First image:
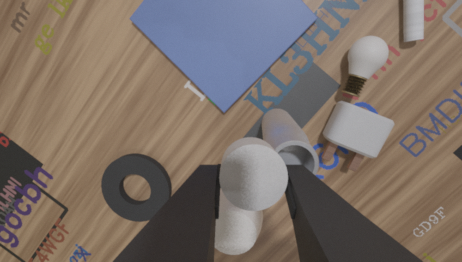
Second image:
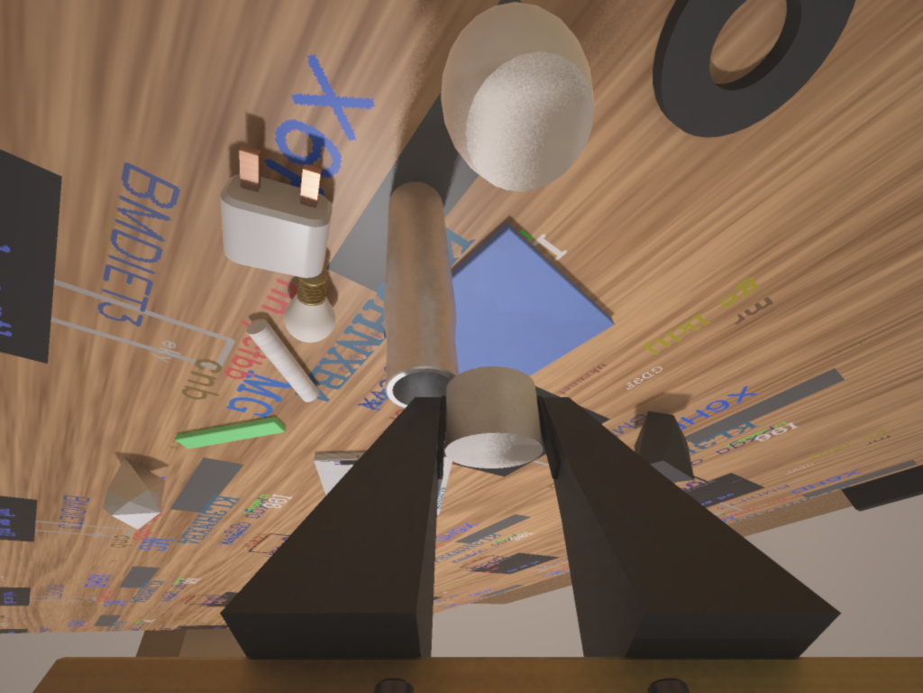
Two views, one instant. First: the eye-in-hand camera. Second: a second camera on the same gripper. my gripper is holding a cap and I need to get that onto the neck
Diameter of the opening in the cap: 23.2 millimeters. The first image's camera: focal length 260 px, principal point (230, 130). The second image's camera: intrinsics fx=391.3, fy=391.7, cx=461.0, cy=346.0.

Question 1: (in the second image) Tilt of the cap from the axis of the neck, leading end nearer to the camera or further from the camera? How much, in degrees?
5° nearer
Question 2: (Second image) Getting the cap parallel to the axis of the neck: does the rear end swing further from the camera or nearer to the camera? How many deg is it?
5° nearer
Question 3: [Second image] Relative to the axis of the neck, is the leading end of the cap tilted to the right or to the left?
Right
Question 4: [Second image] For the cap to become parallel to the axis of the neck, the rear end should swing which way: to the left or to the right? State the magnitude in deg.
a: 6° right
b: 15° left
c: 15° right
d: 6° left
a
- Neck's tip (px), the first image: (293, 164)
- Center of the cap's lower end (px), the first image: (249, 165)
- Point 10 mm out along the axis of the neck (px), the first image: (297, 172)
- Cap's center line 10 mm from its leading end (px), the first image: (251, 171)
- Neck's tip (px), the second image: (423, 390)
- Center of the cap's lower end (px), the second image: (490, 389)
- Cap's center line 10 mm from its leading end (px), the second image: (492, 420)
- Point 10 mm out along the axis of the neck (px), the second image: (424, 420)
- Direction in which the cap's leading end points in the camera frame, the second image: [0.00, -0.81, 0.58]
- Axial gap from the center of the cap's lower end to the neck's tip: 1.8 mm
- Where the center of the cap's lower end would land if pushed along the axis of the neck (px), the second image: (489, 384)
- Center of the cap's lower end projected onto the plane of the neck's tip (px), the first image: (250, 164)
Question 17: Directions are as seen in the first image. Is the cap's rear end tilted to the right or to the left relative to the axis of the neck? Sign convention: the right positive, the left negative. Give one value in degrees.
6
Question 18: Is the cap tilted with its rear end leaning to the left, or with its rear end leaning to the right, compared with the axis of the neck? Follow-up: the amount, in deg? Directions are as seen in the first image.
6° right
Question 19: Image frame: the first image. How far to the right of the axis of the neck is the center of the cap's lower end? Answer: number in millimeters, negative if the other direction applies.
-19.5
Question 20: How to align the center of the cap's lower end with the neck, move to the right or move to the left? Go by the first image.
Right
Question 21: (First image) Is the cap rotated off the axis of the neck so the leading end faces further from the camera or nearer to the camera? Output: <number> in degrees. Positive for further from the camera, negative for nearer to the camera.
4
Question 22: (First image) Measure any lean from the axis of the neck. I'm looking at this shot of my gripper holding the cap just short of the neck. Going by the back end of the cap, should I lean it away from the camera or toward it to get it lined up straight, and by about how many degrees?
Away from the camera, 4°
